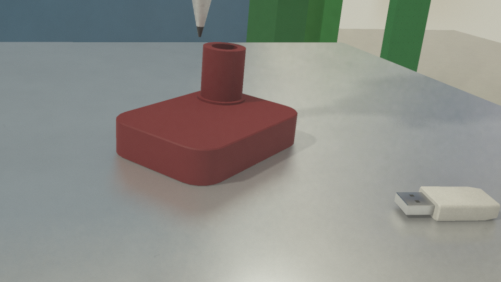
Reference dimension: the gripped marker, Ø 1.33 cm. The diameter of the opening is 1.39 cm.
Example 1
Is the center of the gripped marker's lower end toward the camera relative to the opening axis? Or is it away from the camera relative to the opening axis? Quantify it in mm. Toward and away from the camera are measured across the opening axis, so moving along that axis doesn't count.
Unclear from this view: somewhere between 3 mm toward and 8 mm away. I'd look again from closer, or from another side.
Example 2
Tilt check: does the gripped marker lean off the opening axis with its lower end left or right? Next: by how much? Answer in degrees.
0°
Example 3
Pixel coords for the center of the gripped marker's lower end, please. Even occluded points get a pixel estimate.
(199, 36)
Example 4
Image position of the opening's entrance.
(224, 46)
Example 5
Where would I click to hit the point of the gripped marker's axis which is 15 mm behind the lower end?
(201, 7)
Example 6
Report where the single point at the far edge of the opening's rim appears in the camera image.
(224, 43)
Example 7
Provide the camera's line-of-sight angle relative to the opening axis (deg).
78°
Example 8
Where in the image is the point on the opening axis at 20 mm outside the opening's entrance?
(227, 8)
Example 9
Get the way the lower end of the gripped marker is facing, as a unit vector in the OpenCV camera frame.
[-0.08, 0.93, 0.36]
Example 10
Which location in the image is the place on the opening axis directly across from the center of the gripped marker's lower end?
(225, 38)
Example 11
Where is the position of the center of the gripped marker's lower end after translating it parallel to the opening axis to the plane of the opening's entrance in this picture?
(199, 45)
